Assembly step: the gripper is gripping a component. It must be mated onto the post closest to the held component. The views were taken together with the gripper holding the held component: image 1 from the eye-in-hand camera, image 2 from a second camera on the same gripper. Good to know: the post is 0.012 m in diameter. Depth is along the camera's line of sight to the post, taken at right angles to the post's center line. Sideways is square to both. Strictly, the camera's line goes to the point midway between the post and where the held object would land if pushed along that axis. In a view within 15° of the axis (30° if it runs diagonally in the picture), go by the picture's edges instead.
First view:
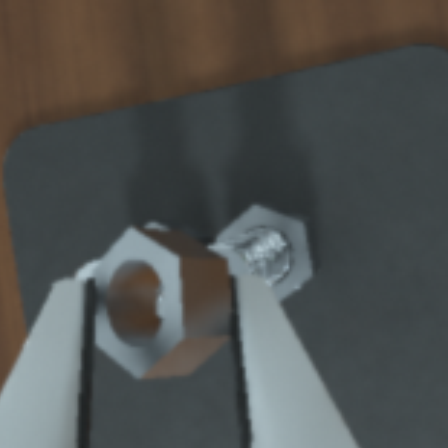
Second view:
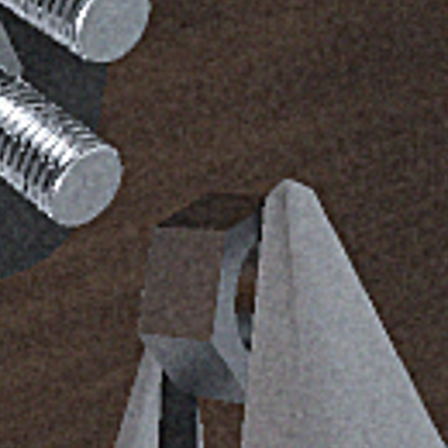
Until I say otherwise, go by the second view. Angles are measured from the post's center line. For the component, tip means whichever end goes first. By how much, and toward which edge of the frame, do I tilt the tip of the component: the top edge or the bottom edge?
26° toward the top edge

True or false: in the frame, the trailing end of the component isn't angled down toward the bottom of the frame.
True

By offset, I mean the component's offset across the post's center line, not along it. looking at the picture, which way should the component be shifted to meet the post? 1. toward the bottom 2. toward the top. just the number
2

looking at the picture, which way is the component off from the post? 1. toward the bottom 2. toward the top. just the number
1
